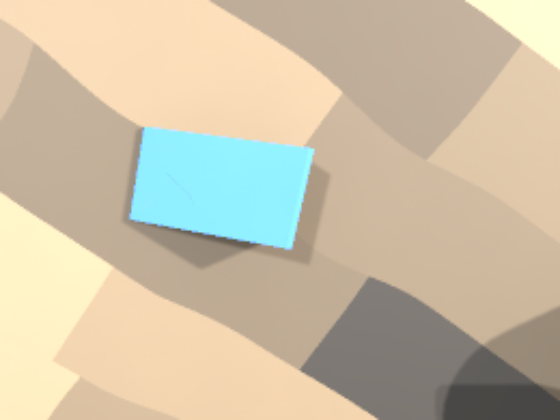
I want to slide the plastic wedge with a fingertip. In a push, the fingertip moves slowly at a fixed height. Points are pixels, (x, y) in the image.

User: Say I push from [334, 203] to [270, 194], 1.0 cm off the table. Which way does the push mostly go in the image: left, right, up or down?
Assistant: left

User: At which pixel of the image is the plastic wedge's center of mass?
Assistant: [233, 188]

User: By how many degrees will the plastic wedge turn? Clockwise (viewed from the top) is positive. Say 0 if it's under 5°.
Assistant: 0
